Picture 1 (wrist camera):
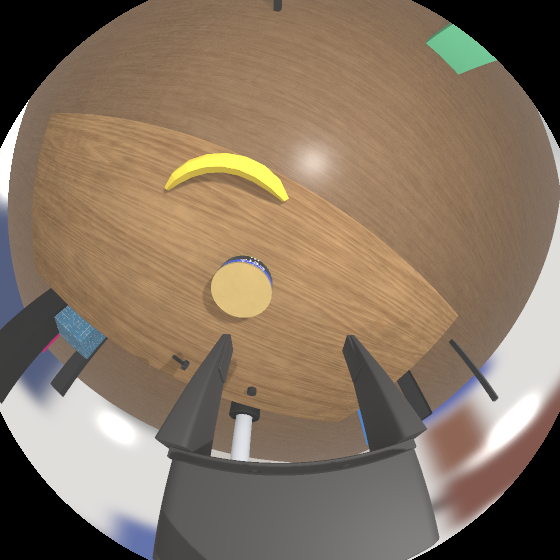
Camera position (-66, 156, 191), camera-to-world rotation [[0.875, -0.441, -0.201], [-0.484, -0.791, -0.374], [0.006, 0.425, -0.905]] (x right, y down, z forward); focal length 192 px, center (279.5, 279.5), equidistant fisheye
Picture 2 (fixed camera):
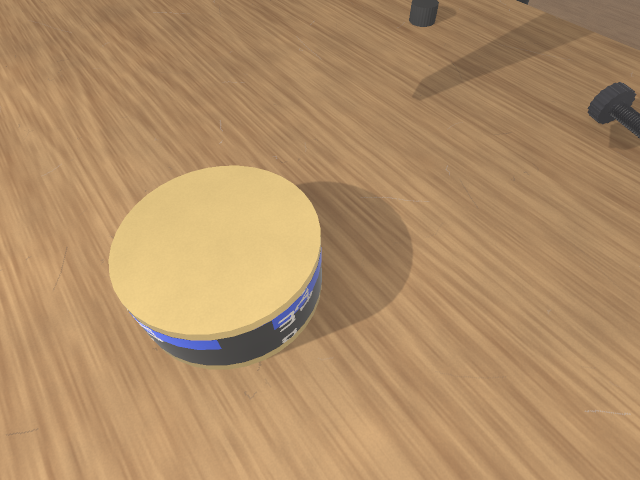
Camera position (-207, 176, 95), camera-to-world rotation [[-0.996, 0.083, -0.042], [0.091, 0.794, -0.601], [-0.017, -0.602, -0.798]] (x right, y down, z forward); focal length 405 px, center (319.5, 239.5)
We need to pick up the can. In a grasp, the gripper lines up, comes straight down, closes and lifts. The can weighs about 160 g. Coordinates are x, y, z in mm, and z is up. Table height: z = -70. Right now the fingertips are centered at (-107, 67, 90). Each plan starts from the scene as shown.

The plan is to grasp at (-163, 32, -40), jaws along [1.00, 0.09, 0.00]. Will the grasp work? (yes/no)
no

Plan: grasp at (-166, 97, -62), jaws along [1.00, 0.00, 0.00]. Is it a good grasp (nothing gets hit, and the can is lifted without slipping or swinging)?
No.

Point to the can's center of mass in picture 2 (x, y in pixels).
(225, 261)

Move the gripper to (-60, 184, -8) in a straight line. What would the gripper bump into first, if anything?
Nothing
